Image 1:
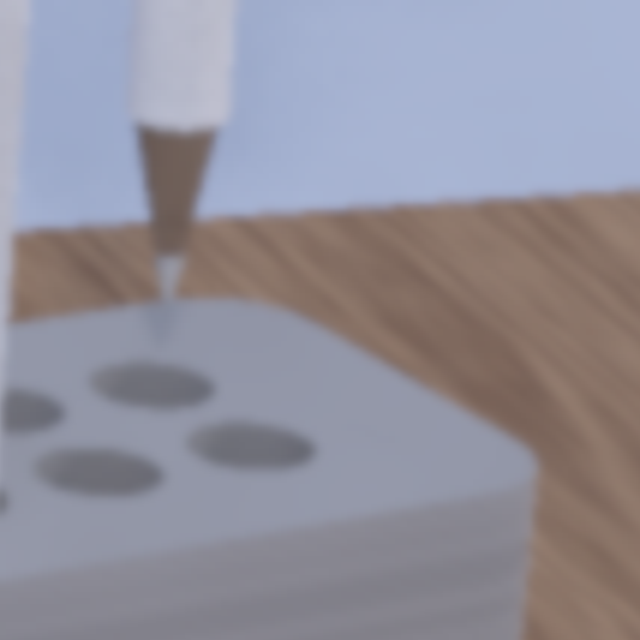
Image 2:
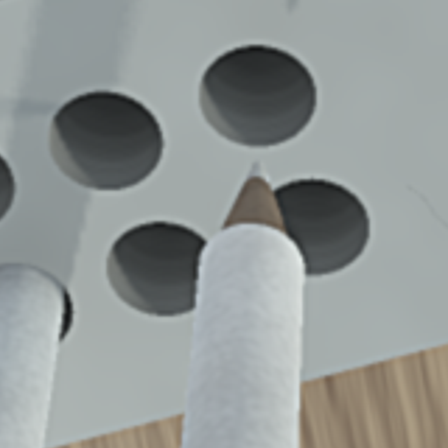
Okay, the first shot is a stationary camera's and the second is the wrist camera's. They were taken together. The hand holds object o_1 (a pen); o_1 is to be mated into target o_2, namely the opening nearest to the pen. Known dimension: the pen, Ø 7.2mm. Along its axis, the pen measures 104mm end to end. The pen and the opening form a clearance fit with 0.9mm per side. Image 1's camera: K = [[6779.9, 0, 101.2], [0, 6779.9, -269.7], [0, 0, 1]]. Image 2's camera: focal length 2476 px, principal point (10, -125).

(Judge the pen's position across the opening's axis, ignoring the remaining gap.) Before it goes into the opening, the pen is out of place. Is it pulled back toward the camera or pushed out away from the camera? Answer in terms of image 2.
Pushed out
